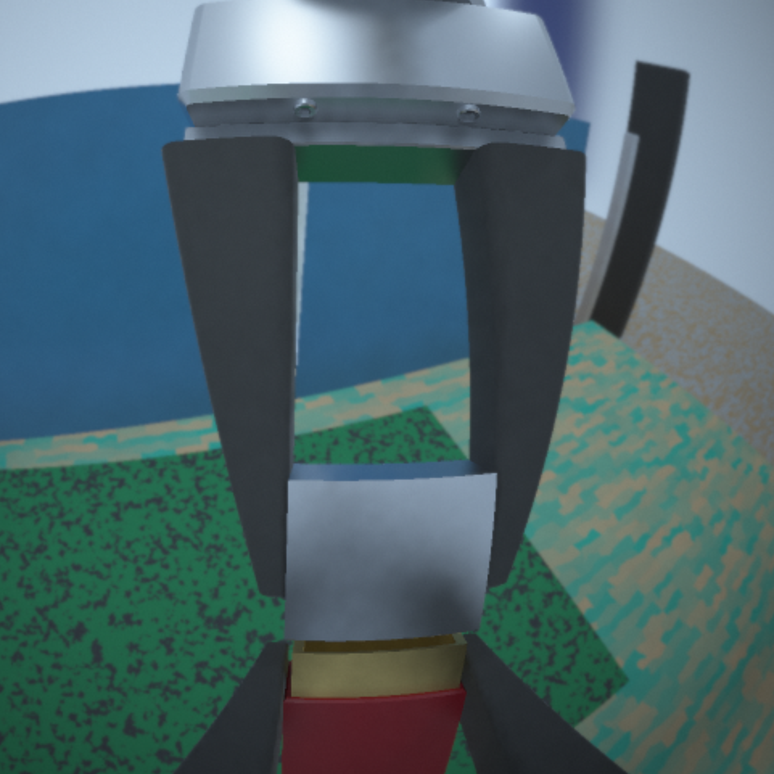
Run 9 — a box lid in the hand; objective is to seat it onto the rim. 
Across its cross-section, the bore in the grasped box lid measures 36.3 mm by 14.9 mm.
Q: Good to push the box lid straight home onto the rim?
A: Yes. It's lined up and straight, so push it straight on.
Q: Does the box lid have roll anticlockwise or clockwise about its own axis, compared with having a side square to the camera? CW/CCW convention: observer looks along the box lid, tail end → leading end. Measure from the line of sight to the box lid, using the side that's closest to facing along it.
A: anticlockwise
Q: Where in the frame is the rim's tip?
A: (378,635)
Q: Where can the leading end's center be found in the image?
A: (379,620)
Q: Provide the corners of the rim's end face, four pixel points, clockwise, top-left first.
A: (296,620), (450,614), (467,643), (292,653)
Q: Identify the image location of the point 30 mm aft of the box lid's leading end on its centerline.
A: (388,492)
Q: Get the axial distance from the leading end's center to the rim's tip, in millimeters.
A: 4.1 mm
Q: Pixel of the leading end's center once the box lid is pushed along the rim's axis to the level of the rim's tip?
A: (378,635)
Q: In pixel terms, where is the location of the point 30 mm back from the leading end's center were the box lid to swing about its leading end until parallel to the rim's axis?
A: (387,492)
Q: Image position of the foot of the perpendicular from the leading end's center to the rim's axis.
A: (379,620)
